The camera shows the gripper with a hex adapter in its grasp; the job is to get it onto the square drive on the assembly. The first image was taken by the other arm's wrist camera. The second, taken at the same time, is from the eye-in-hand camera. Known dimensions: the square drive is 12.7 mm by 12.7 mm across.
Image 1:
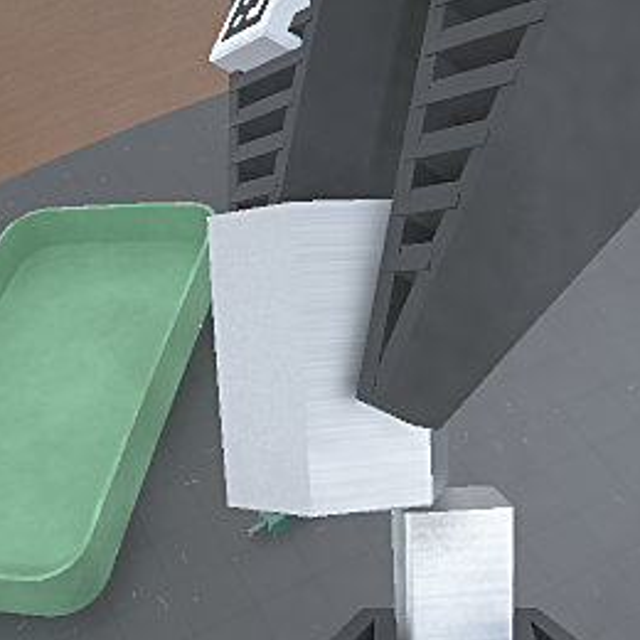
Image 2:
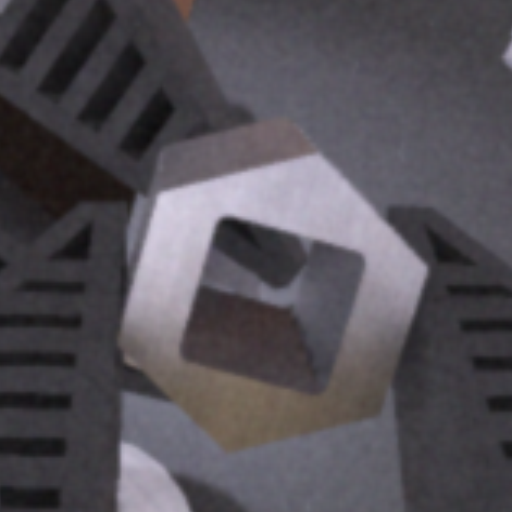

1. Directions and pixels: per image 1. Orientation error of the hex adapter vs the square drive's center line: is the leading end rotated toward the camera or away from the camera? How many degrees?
2° toward
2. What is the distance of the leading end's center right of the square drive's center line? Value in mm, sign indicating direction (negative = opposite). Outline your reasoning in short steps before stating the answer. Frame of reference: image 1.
Leading end at [341, 495], square drive at [450, 498]
Gap along the axis ≈ 1.1 mm
Pushed straight on, it lands at [342, 504]
Its miss has a component of 108.2 px left
Scale that way ≈ 8.54 px/mm
Offset = 108.2 / 8.54 = 12.7 mm
=> -12.7
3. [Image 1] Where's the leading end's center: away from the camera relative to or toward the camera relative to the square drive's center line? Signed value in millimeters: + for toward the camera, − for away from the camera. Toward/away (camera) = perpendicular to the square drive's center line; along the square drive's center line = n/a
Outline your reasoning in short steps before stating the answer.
Image 1: leading end at [341, 495], square drive at [450, 498]
Image 2: leading end at [250, 236], square drive at [188, 331]
Let g be the gap along the axis, d the offset away from image 1's camera, and s the offset to the right in image 1
s ≈ -12.7 mm
In image 1 it looks 0.7 mm out along the axis: 0.98 g + 0.22 d + 0.01 s = 0.7
In image 2 it looks 5.8 mm across the axis (right is positive): 0.86 d - 0.51 s = 5.8
Solving: g = 1.0 mm, d = -0.8 mm
=> +0.8
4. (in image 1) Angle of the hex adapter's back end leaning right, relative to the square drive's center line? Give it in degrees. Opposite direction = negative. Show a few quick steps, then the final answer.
Leading end at [341, 495]
30 mm back along its center line: [327, 237]
If it were straight, that would be at [330, 236]
The difference has a component of 3.5 px left
At about 8.9 px/mm, that's 3.5 / 8.9 = 0.4 mm
Its back end leans asin(0.4 / 30) = 1° that way, so its leading end points right
=> -1
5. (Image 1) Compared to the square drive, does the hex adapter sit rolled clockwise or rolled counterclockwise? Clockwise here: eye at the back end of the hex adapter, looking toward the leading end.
Counterclockwise
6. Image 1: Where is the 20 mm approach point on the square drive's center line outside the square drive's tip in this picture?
[446, 328]
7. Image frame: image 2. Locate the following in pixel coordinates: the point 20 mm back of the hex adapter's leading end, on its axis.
[262, 274]
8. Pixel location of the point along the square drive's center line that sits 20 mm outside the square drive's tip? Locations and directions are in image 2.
[184, 381]
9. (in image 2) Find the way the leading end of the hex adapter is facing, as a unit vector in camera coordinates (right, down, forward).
[0.00, -0.21, 0.98]
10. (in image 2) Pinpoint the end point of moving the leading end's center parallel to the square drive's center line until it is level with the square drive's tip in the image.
[250, 234]
